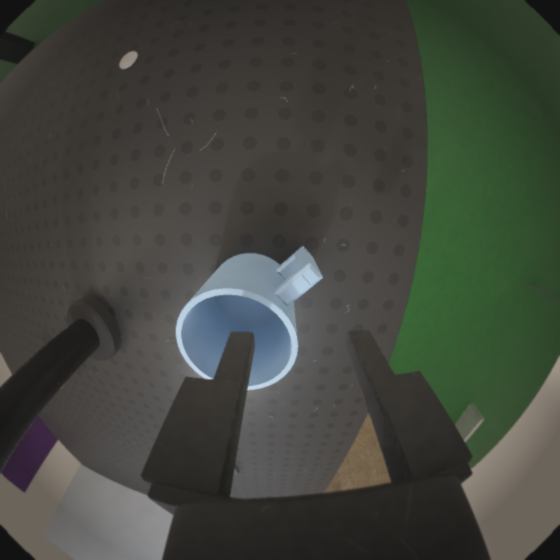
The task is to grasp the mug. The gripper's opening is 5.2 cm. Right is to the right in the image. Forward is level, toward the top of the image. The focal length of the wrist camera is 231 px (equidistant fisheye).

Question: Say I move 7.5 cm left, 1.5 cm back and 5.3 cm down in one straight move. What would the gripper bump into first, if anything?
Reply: The mug

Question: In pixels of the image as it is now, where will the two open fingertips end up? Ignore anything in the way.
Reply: (175, 314) and (233, 316)

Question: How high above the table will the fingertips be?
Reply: 3.6 cm

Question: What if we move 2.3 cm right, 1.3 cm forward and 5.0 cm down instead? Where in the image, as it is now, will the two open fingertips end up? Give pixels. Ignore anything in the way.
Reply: (293, 286) and (361, 286)

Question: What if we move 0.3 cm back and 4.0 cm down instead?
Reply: (261, 313) and (332, 312)
